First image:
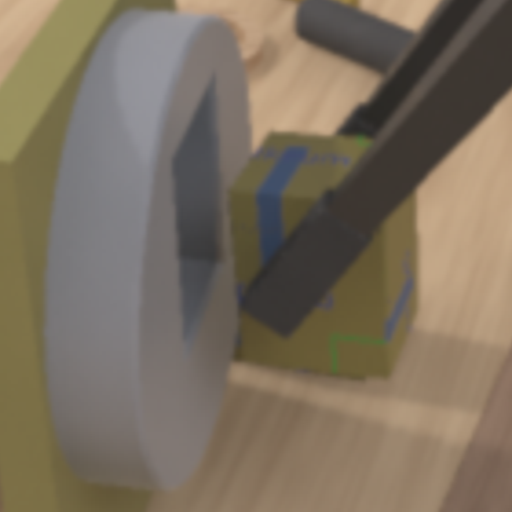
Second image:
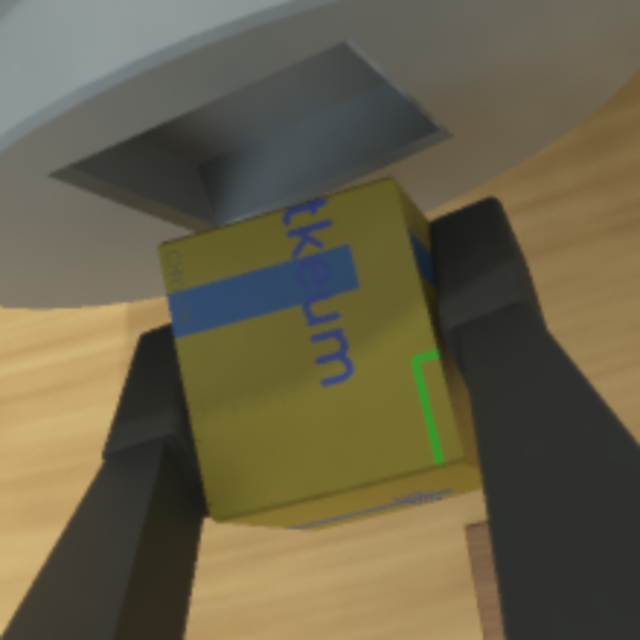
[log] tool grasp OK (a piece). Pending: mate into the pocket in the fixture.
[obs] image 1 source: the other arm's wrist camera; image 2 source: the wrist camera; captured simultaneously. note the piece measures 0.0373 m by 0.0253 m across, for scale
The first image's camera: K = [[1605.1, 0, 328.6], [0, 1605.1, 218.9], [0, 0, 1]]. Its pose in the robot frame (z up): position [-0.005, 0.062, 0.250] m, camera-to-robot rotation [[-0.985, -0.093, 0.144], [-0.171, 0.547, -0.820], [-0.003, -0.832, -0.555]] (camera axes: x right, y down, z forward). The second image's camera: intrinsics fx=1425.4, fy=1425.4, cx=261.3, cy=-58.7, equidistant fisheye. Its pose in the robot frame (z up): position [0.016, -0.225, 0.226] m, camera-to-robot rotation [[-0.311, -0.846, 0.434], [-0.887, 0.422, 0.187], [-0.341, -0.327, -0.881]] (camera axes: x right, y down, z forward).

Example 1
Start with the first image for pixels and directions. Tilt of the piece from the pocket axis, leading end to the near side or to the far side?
far side
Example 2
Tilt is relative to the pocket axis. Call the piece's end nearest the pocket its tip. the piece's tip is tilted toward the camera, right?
no
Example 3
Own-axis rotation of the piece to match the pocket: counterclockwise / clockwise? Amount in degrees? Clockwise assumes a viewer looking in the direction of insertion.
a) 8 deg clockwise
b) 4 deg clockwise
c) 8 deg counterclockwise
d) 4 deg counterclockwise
d
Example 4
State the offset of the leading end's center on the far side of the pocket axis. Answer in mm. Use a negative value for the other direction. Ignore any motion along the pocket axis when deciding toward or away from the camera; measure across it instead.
3.4
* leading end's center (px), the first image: [255, 245]
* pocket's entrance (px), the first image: [200, 216]
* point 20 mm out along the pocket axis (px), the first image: [303, 225]
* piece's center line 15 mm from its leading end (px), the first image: [330, 253]
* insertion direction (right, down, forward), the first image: [-0.99, -0.09, 0.14]
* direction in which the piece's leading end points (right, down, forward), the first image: [-0.96, -0.09, 0.26]
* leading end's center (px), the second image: [320, 248]
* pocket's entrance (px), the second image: [272, 155]
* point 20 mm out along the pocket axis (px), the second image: [331, 323]
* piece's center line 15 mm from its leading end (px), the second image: [349, 376]
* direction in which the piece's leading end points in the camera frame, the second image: [-0.20, -0.86, 0.47]
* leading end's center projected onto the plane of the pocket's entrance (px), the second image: [290, 164]
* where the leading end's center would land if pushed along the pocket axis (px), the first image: [202, 240]
